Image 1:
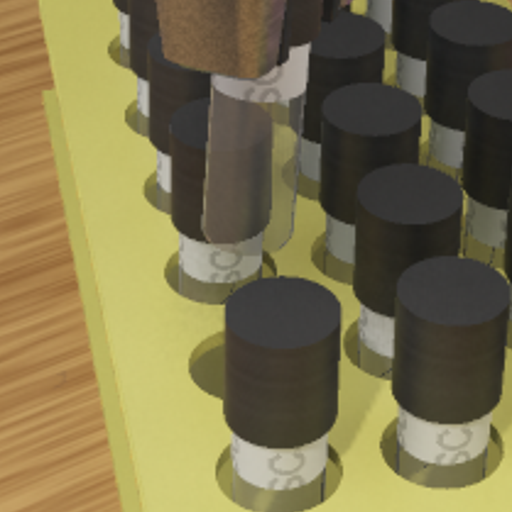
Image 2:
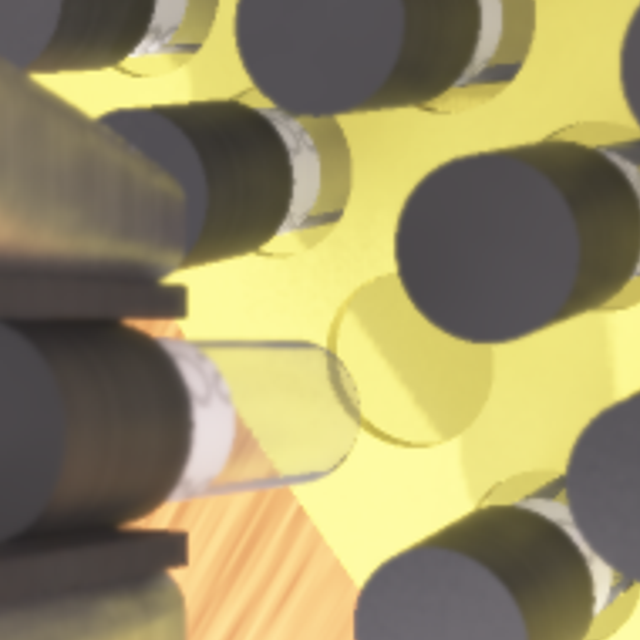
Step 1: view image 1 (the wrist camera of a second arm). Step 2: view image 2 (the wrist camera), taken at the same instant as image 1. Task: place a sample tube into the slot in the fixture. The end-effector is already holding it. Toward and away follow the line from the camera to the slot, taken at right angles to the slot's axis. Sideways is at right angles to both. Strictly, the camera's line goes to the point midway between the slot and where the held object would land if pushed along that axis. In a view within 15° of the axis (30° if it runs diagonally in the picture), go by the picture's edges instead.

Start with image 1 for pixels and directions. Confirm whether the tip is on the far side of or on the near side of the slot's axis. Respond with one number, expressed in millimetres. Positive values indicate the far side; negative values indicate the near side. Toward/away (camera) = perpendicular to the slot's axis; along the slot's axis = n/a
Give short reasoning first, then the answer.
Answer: Image 1: tip at [247, 235], slot at [248, 363]
Image 2: tip at [299, 411], slot at [407, 360]
Let g be the gap along the axis, d the offset away from image 1's camera, and s the offset to the right in image 1
s ≈ -0.3 mm
In image 1 it looks 14.1 mm out along the axis: 0.77 g + 0.63 d = 14.1
In image 2 it looks 0.7 mm across the axis (down is positive): -1.0 d - 0.07 s = 0.7
Solving: g = 18.9 mm, d = -0.7 mm
=> -0.7
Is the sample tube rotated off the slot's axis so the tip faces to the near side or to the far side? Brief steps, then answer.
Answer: Tip at [247, 235]
10 mm back along its center line: [253, 155]
If it were straight, that would be at [248, 161]
The difference has a component of 6.8 px to the far side
At about 5.06 px/mm, that's 6.8 / 5.06 = 1.3 mm
Its back end leans asin(1.3 / 10) = 7° that way, so its tip points to the near side
=> Near side
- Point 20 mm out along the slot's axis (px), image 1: [250, 223]
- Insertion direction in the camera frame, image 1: [-0.07, 0.87, 0.48]
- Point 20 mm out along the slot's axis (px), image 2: [290, 404]
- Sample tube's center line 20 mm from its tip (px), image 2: [150, 420]
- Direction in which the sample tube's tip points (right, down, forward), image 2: [0.58, 0.01, 0.81]
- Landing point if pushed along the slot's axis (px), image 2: [408, 369]
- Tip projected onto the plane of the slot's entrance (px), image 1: [245, 367]
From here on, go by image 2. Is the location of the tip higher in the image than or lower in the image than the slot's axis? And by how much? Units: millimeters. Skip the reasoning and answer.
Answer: 0.7 mm lower
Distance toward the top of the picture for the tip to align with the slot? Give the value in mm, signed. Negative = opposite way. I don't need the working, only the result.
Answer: 0.7
